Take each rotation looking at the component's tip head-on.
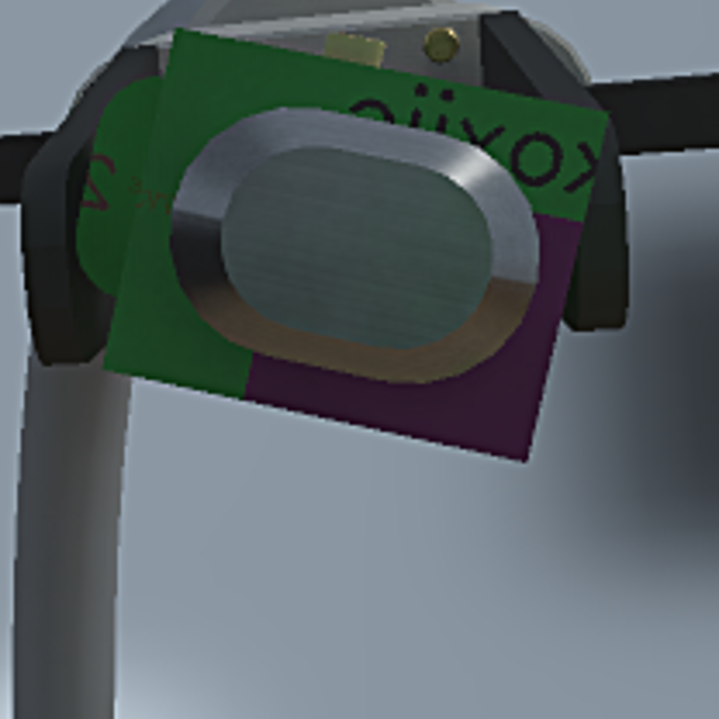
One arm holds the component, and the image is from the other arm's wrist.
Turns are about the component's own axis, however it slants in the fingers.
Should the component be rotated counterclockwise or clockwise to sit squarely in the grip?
counterclockwise
